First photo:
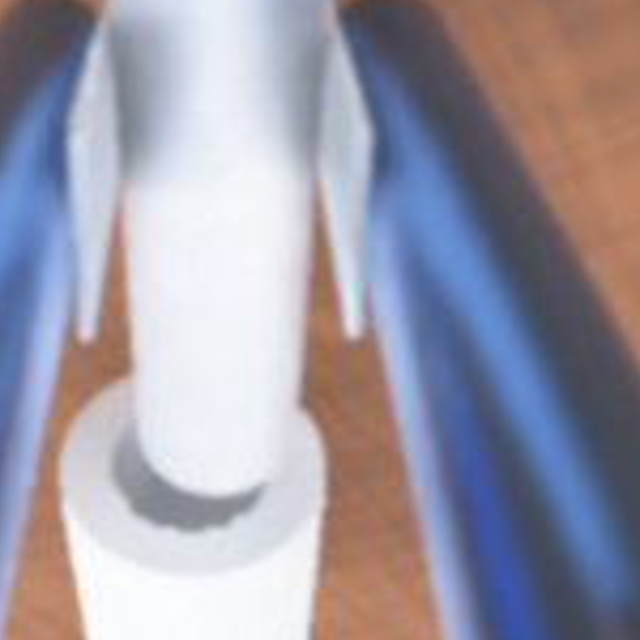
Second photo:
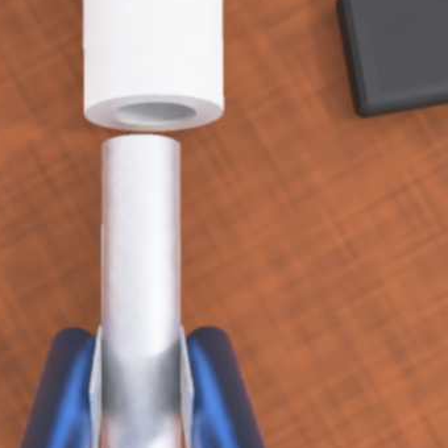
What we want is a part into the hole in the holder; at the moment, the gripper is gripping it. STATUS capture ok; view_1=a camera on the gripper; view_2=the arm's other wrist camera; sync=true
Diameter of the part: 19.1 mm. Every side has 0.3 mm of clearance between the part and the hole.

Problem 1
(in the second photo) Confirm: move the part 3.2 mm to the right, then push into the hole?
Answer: No. Swing the part's tail end 2 degrees further from the camera, pivoting on its tip. Then make that move, and guide it straight in.
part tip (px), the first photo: (216, 428)
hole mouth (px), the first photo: (191, 464)
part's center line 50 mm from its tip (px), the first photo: (218, 132)
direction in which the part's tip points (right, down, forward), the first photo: [0.00, 0.78, 0.63]
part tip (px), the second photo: (140, 145)
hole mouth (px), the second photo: (153, 114)
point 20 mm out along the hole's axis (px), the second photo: (154, 195)
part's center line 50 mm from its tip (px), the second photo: (141, 350)
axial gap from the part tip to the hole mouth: 7.7 mm
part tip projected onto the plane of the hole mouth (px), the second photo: (140, 114)
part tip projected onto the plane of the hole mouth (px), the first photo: (217, 463)
